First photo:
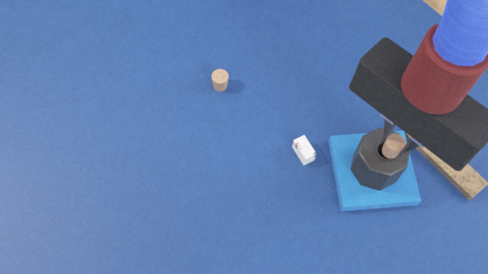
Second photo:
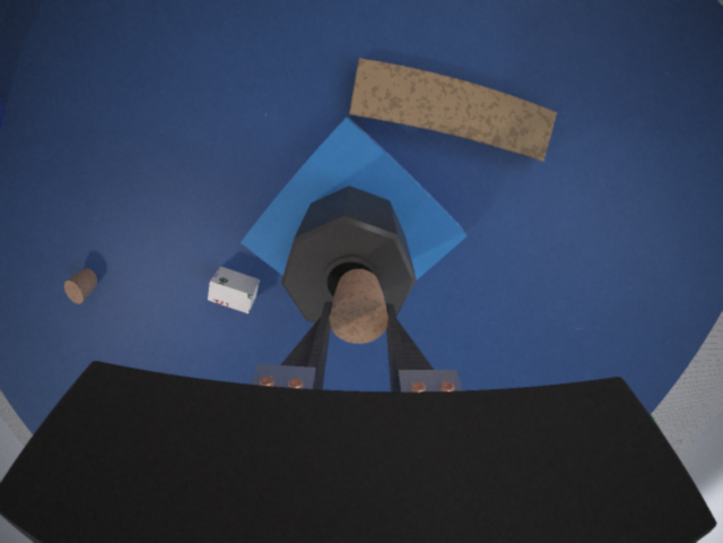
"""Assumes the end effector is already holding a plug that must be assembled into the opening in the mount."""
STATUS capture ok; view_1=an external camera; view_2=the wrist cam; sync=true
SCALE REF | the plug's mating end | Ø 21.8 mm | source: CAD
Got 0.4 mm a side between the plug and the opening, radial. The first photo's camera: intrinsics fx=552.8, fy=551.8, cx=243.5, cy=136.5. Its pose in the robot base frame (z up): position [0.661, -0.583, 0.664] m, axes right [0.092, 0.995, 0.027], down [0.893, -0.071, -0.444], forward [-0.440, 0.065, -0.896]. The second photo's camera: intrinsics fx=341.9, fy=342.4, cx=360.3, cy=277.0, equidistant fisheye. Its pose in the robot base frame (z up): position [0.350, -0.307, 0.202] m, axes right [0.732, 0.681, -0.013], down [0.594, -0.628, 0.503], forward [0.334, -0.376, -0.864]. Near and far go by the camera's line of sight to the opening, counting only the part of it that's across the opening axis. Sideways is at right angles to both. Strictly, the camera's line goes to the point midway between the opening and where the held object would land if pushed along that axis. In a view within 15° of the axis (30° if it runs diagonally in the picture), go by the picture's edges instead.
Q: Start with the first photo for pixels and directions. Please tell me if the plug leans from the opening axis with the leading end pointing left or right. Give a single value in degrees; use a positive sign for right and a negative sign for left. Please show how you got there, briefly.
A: Leading end at (389, 151)
20 mm back along its center line: (394, 144)
If it were straight, that would be at (394, 144)
The difference has a component of 0.4 px right
At about 0.89 px/mm, that's 0.4 / 0.89 = 0.4 mm
Its back end leans asin(0.4 / 20) = 1° that way, so its leading end points left
Answer: -1

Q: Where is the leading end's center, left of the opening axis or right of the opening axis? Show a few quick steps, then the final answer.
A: Leading end at (389, 151), opening at (386, 150)
Gap along the axis ≈ 2.5 mm
Pushed straight in, it lands at (389, 152)
Its miss has a component of 2.8 px right
Scale that way ≈ 0.86 px/mm
Offset = 2.8 / 0.86 = 3.3 mm
Answer: right
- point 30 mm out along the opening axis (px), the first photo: (393, 139)
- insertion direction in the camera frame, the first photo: [-0.03, 0.44, 0.90]
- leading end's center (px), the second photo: (358, 287)
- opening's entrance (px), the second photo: (351, 283)
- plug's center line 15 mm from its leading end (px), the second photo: (358, 306)
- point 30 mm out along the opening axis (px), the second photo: (348, 324)
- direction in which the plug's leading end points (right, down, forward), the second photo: [-0.01, -0.49, 0.87]
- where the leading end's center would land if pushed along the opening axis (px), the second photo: (358, 284)
